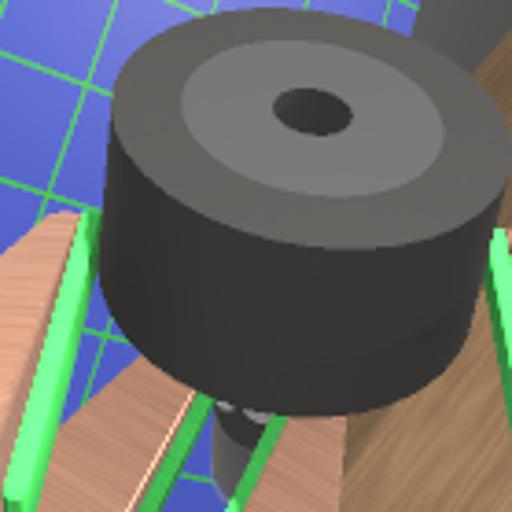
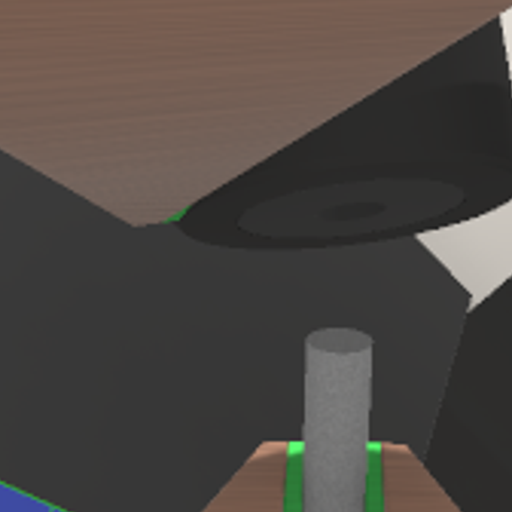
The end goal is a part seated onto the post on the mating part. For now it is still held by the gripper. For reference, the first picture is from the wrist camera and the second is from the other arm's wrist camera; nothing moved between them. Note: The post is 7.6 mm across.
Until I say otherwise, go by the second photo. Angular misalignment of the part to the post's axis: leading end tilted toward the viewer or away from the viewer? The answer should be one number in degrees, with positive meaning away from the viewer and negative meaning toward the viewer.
-28

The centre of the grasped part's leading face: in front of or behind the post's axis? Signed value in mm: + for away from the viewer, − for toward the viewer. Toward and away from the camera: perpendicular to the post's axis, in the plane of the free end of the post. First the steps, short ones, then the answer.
The second photo: leading end at [351, 211], post at [339, 340]
The first photo: leading end at [286, 272], post at [278, 304]
Let g be the gap along the axis, d the offset away from the second photo's camera, and s the offset to the right in the second photo
s ≈ 0.8 mm
In the second photo it looks 13.9 mm out along the axis: 0.93 g + 0.38 d = 13.9
In the first photo it looks 3.3 mm out along the axis: 0.3 g + 0.9 d - 0.32 s = 3.3
Solving: g = 15.4 mm, d = -1.2 mm
=> -1.2

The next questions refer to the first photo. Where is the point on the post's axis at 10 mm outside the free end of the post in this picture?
[283, 275]

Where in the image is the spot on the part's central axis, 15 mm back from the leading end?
[305, 154]

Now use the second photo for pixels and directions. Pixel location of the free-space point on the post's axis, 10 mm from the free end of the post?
[342, 256]

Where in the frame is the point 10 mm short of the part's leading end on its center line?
[340, 124]

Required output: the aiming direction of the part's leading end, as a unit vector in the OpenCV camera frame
[0.12, 0.96, -0.25]

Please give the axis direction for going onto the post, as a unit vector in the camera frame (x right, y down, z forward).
[-0.03, 0.97, 0.23]

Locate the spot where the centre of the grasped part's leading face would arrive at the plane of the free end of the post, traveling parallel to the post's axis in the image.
[346, 345]

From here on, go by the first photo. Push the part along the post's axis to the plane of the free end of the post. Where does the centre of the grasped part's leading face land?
[279, 318]

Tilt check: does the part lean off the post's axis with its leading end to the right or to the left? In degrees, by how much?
0°
